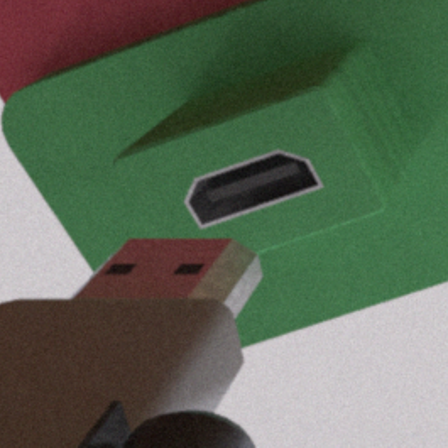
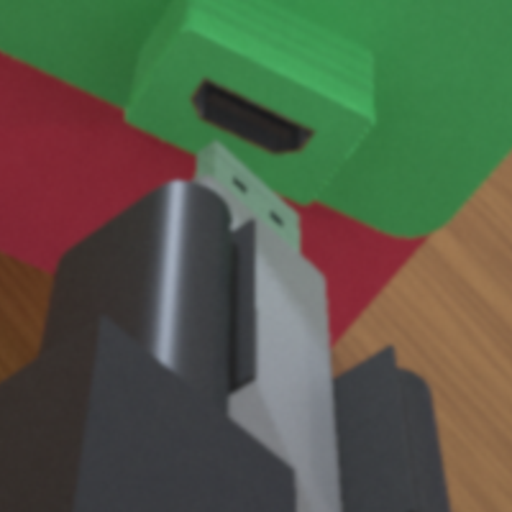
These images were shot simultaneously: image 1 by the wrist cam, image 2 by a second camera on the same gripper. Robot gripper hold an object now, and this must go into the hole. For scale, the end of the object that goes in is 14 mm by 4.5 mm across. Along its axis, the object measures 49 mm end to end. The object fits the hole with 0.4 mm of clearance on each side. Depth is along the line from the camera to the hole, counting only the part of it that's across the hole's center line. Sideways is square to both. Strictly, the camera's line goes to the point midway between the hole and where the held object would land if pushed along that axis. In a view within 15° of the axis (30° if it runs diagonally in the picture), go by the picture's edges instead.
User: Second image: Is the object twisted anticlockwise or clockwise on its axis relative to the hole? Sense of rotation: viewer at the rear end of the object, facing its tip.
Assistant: Clockwise
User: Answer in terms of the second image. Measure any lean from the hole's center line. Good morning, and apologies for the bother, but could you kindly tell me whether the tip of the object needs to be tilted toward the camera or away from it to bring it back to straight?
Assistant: Toward
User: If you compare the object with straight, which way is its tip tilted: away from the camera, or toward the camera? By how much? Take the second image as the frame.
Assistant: Away from the camera, 2 degrees
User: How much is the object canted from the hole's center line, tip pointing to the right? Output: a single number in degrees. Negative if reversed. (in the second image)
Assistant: -3
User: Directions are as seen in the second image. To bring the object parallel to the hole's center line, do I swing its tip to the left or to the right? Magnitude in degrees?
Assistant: 3° right
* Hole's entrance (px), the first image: [249, 186]
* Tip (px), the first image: [187, 256]
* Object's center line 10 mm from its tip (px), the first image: [117, 341]
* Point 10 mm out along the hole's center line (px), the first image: [199, 243]
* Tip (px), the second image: [242, 187]
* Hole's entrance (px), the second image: [248, 120]
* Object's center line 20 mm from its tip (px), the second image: [241, 319]
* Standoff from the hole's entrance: 12.0 mm
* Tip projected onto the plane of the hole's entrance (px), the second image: [248, 121]
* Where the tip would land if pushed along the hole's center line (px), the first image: [249, 185]
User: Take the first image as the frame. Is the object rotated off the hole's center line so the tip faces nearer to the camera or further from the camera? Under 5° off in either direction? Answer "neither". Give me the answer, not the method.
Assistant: neither
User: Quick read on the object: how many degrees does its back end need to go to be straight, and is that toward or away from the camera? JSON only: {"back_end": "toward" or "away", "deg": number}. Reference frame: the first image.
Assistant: {"back_end": "toward", "deg": 3}
